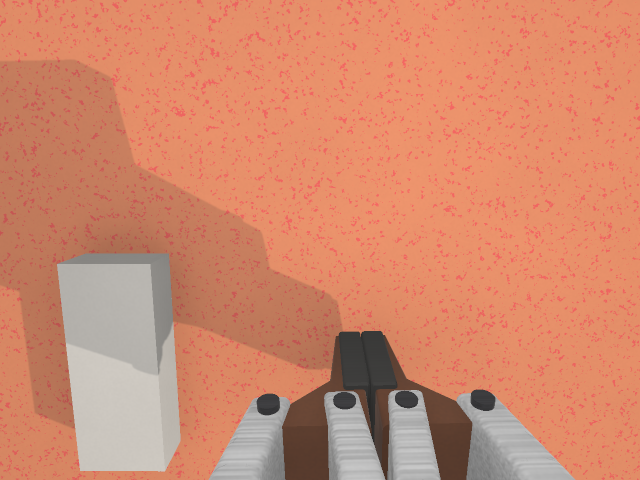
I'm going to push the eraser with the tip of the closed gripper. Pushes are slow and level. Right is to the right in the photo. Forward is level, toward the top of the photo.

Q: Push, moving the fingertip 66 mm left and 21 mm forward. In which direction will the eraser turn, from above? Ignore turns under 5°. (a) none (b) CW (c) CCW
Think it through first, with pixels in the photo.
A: The push goes from (360, 364) to (111, 291).
In the photo, it goes mostly left.
The center of mass is at (125, 361).
The push's line passes above the center of mass.
Pushing left, above the center of mass, turns it counterclockwise.
Answer: c

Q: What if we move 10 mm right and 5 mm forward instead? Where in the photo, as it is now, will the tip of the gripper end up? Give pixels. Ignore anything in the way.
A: (398, 346)

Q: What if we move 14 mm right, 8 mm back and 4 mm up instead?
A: (413, 397)

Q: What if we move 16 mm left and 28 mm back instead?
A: (302, 454)
